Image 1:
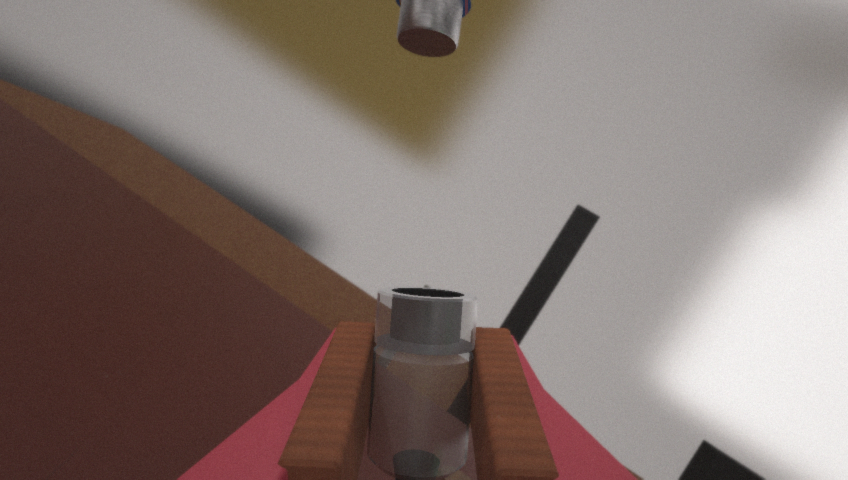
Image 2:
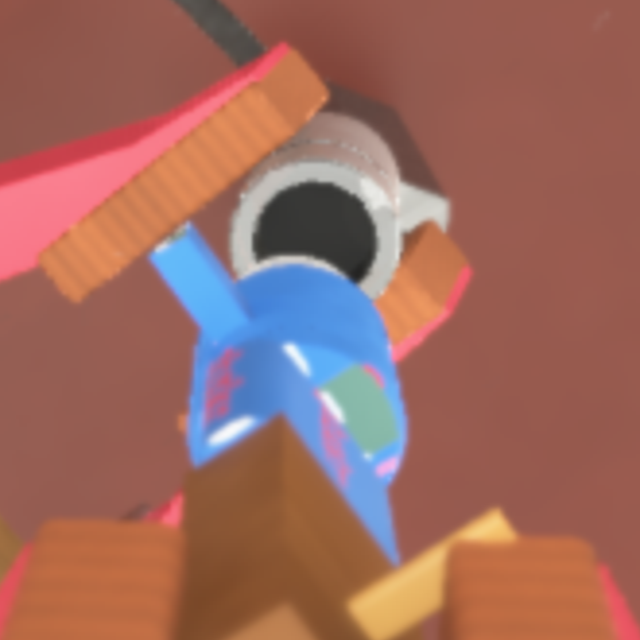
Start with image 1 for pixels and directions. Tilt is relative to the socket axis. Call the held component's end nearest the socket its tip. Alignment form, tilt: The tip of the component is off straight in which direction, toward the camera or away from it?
The tip is off straight by 2° toward the camera.

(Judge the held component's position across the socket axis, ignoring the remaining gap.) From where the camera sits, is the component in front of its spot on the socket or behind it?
behind

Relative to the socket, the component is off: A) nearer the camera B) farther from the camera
B

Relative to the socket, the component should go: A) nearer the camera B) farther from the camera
A

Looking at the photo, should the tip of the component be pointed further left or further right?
It should be pointed further right.

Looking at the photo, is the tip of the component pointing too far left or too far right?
It's pointing too far left.

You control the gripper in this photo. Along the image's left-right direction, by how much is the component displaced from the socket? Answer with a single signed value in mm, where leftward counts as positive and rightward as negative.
+3.2 mm

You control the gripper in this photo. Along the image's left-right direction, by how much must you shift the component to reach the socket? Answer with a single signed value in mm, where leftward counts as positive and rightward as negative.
-3.2 mm

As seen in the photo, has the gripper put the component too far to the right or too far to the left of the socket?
It has put it too far to the left.
